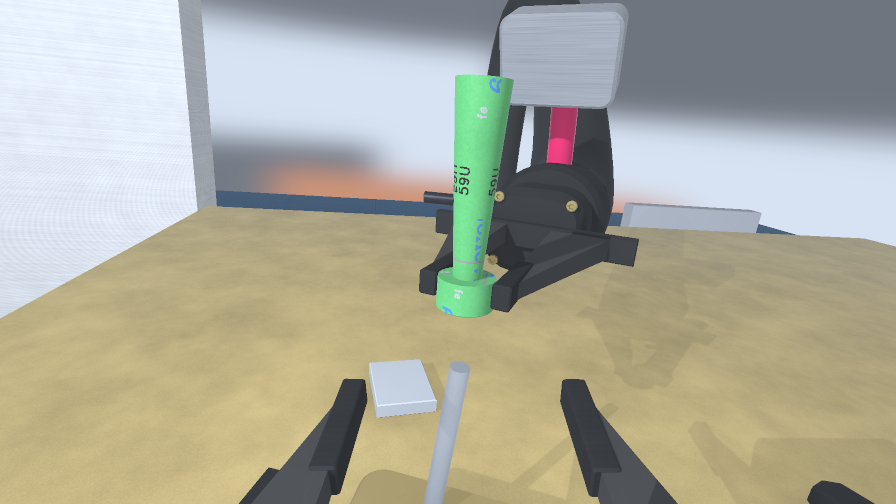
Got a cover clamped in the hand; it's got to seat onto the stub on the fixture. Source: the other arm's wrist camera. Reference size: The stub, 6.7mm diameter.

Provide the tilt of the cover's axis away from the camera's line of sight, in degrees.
67°
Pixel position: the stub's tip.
(460, 367)
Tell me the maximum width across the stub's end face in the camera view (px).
21 px
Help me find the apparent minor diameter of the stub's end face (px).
11 px
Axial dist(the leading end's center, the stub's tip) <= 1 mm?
no
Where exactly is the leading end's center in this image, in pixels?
(464, 305)
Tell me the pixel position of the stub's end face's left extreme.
(449, 365)
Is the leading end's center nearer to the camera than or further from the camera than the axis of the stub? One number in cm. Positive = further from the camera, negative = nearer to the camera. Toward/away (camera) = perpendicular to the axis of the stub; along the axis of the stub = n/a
0.1
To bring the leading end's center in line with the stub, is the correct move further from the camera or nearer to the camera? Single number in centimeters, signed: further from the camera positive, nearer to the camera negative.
-0.1
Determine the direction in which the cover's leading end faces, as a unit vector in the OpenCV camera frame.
[-0.07, 0.95, 0.30]
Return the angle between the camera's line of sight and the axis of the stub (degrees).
58°
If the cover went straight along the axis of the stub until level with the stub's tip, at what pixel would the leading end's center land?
(453, 364)
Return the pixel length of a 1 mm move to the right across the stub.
3.1
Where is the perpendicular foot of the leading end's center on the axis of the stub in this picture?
(471, 308)
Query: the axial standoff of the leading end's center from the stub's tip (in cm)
2.1 cm
